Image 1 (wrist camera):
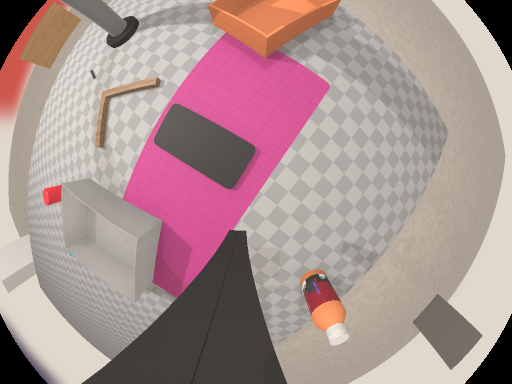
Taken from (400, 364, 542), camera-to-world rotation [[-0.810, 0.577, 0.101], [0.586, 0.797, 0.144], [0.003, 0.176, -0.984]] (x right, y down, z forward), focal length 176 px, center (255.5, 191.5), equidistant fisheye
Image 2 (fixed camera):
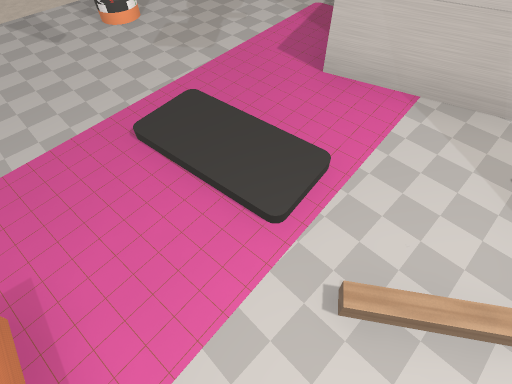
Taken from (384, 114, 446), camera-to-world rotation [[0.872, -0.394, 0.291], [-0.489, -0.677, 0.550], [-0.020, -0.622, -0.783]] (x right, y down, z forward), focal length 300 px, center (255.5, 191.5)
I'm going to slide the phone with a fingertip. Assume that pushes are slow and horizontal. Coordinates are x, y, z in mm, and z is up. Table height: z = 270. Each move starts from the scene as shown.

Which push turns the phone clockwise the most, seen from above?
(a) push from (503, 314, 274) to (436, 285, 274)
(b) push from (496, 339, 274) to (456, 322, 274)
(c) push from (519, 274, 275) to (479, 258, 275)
(c)
